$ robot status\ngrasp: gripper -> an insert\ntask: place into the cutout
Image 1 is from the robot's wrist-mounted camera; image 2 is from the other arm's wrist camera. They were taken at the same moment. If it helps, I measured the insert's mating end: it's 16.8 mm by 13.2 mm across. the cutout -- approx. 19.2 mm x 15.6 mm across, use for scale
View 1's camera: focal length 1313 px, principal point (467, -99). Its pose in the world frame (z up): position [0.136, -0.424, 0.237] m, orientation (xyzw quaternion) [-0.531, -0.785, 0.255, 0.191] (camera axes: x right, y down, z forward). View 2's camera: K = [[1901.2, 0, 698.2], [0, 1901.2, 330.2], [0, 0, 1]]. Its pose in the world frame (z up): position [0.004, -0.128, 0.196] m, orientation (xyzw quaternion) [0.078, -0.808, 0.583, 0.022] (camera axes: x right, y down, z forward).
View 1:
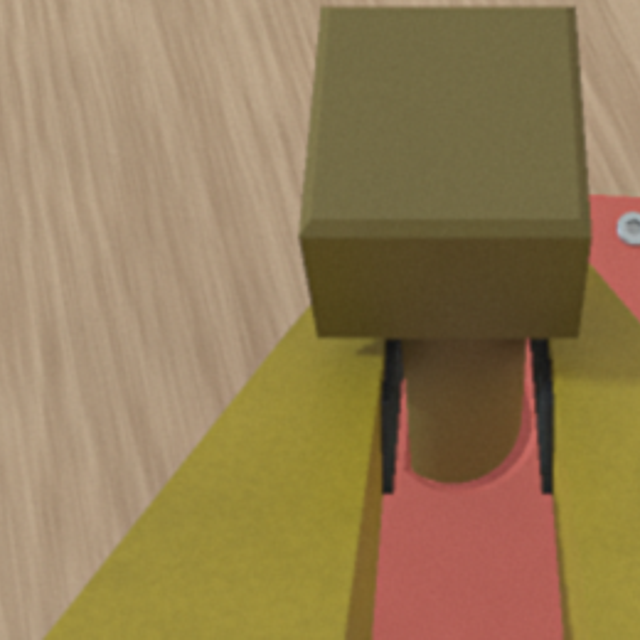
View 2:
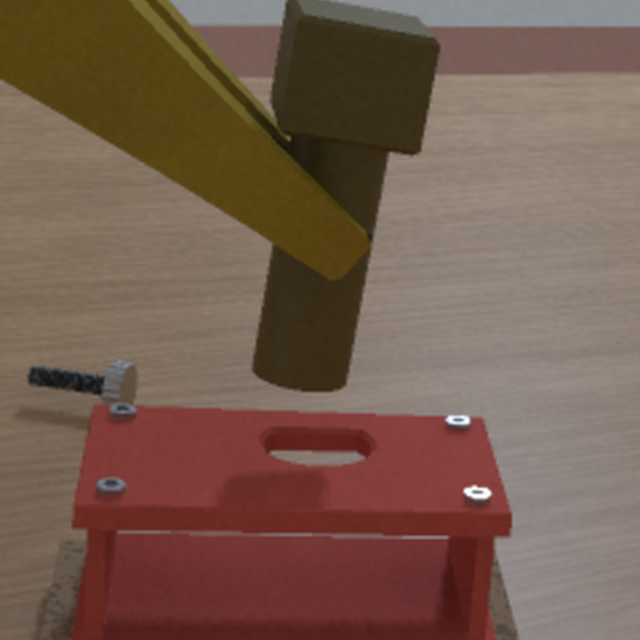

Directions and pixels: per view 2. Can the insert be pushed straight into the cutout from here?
Not yet. Swing the insert's back end 6° to the left and 2° toward the viewer, pivoting on its leading end. Twist it 3° clockwise, as seen from its back end. Move the insert 4 mm to the right and 1 mm toward the viewer. Then push it straight in.
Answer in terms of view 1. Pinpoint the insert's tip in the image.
(453, 412)
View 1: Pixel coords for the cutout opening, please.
(461, 409)
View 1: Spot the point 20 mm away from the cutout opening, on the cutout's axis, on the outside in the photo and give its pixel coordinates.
(465, 359)
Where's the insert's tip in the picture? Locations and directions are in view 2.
(299, 375)
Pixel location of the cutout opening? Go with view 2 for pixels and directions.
(318, 442)
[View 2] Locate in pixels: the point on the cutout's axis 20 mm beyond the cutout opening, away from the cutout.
(325, 338)
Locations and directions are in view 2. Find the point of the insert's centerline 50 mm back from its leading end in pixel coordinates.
(347, 102)
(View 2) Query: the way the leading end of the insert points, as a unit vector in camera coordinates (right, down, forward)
[-0.22, 0.94, 0.26]
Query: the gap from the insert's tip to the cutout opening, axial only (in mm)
12 mm
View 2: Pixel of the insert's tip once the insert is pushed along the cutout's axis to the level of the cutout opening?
(295, 439)
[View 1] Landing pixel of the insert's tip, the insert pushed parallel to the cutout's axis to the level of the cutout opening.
(451, 440)
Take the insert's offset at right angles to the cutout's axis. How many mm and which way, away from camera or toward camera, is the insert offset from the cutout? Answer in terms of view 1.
4 mm toward the camera.
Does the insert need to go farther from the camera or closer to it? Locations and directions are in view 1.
Farther from the camera, by 4 mm.
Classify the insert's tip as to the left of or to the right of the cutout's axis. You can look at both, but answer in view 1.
left
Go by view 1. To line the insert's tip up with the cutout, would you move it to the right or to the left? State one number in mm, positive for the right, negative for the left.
1
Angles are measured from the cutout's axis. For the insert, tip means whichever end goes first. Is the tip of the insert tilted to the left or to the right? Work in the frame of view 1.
The tip is tilted to the right.
